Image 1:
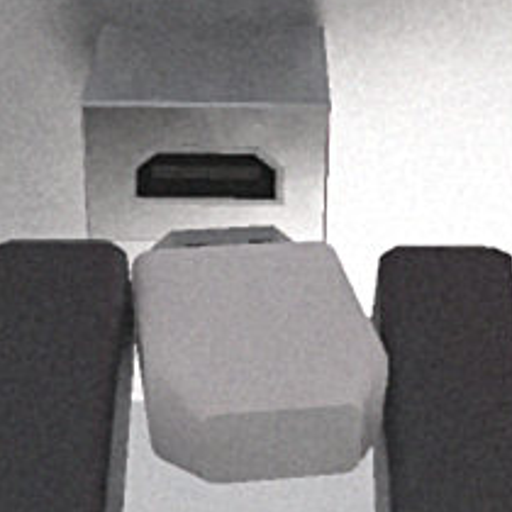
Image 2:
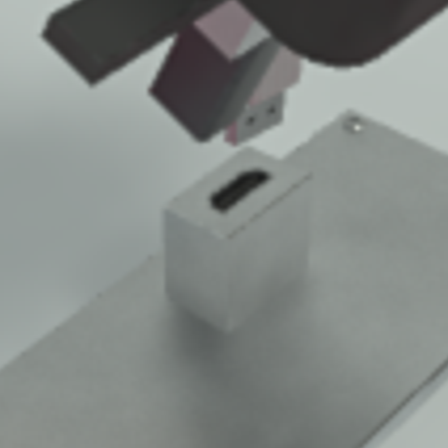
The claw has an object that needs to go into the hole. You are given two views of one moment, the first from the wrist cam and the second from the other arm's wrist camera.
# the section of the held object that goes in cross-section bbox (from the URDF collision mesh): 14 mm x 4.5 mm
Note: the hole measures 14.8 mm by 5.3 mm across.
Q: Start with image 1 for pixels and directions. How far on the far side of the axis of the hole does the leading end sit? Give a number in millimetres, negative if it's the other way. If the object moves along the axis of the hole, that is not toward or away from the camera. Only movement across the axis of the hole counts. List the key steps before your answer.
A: Image 1: leading end at (222, 247), hole at (205, 175)
Image 2: leading end at (250, 131), hole at (237, 189)
Let g be the gap along the axis, d the offset away from image 1's camera, and s the offset to the right in image 1
s ≈ 2.2 mm
In image 1 it looks 6.7 mm out along the axis: 0.42 g + 0.91 d - 0.02 s = 6.7
In image 2 it looks 10.9 mm out along the axis: 0.78 g - 0.44 d + 0.44 s = 10.9
Solving: g = 13.4 mm, d = 1.2 mm
So: 1.2
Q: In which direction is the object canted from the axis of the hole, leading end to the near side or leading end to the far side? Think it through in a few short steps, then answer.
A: Leading end at (222, 247)
30 mm back along its center line: (271, 411)
If it were straight, that would be at (209, 430)
The difference has a component of 20.8 px to the near side
At about 10.67 px/mm, that's 20.8 / 10.67 = 1.9 mm
Its back end leans asin(1.9 / 30) = 4° that way, so its leading end points to the far side
So: Far side
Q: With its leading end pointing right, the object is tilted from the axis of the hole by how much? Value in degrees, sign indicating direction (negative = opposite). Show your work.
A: Leading end at (222, 247)
30 mm back along its center line: (271, 411)
If it were straight, that would be at (209, 430)
The difference has a component of 60.3 px right
At about 12.99 px/mm, that's 60.3 / 12.99 = 4.6 mm
Its back end leans asin(4.6 / 30) = 9° that way, so its leading end points left
So: -9
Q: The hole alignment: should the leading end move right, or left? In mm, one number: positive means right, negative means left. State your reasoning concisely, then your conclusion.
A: Leading end at (222, 247), hole at (205, 175)
Gap along the axis ≈ 13.3 mm
Pushed straight in, it lands at (226, 188)
Its miss has a component of 21.5 px right
Scale that way ≈ 9.59 px/mm
Offset = 21.5 / 9.59 = 2.2 mm
So: -2.2
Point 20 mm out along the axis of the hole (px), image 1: (196, 268)
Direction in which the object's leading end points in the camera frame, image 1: [-0.16, -0.45, 0.88]
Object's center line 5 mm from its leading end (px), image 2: (252, 108)
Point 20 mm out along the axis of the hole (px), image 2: (237, 105)
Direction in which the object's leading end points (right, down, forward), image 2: [-0.07, 0.86, 0.50]
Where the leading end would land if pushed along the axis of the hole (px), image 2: (250, 186)
